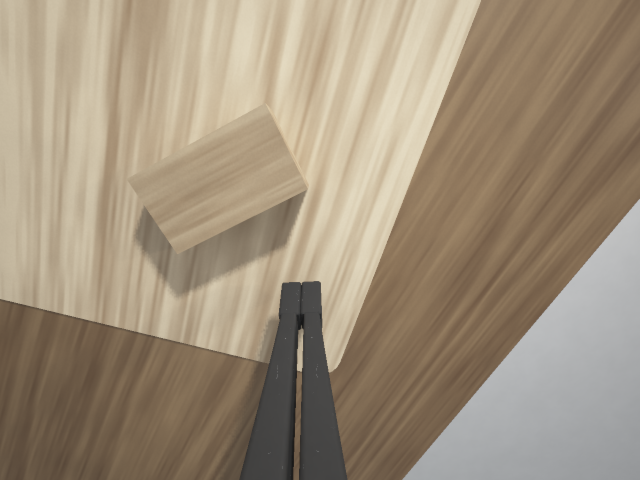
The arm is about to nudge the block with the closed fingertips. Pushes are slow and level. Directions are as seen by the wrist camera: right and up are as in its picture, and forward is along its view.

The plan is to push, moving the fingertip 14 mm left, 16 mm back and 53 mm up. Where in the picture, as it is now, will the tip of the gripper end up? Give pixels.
(269, 178)

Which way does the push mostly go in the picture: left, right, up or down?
up

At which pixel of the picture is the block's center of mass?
(225, 182)

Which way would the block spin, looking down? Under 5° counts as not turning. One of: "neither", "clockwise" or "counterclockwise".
counterclockwise
